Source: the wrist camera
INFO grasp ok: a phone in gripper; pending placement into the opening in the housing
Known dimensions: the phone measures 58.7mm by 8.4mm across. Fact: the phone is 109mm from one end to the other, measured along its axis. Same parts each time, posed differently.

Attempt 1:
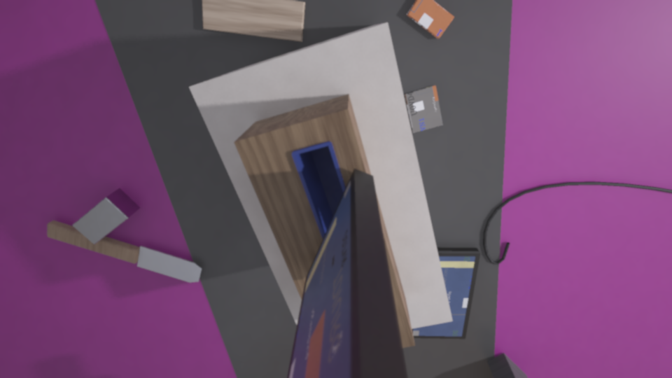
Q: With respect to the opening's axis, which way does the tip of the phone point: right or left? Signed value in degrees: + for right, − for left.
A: 0
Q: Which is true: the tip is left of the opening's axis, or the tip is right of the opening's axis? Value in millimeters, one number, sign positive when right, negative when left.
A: +1.6
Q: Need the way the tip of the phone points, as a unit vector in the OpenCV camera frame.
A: [0.04, -0.39, 0.92]
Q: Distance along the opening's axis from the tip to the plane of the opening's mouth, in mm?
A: 1.0 mm

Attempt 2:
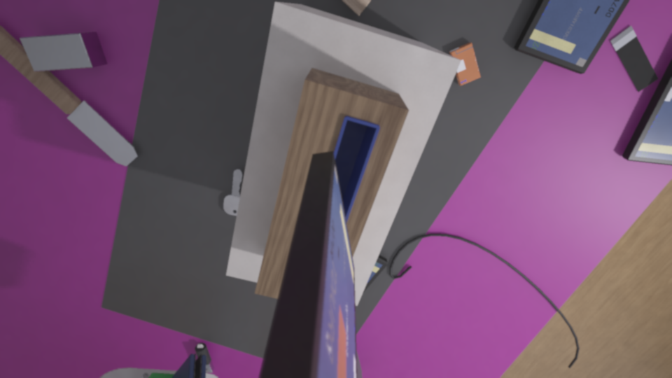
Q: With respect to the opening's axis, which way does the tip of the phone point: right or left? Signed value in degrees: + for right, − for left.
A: 0
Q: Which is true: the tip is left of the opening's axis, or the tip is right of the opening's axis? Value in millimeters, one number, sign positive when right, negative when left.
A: -2.7
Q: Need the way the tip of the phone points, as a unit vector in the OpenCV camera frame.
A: [0.03, -0.45, 0.89]
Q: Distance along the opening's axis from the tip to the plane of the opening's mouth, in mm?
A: 26.1 mm

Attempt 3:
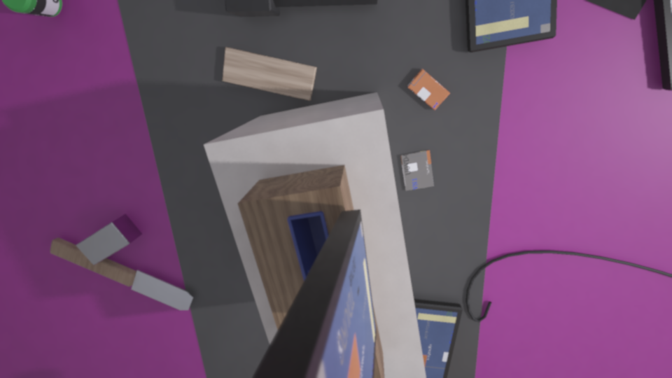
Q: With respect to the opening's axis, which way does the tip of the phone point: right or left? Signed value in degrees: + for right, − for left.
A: +5
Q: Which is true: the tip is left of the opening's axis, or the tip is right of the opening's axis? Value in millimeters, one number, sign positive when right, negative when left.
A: +18.1
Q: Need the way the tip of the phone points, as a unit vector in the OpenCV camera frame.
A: [0.14, -0.18, 0.97]
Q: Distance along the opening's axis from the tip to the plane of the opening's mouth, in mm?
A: 6.0 mm
